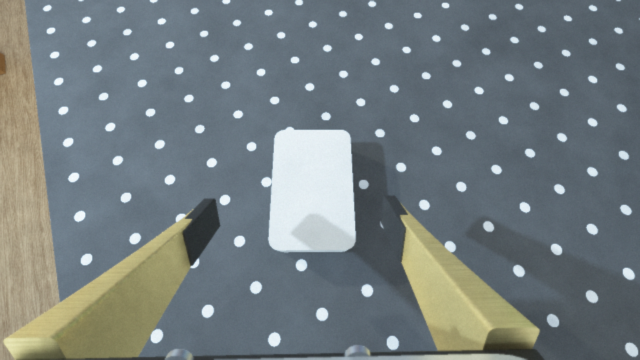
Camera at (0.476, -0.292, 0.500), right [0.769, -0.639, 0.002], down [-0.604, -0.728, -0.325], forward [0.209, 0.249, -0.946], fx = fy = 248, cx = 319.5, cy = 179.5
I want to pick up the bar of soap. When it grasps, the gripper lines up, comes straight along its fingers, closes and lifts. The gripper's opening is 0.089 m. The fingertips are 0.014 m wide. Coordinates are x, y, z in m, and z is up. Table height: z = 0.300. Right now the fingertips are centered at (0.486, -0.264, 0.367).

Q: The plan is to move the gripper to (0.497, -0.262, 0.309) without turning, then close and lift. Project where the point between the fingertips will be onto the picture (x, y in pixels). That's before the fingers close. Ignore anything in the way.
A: (315, 215)

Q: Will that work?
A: Yes

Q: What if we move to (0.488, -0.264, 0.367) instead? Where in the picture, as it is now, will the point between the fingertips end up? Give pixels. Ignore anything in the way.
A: (303, 208)

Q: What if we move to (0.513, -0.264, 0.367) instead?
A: (337, 181)

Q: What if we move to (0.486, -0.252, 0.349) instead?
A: (290, 202)
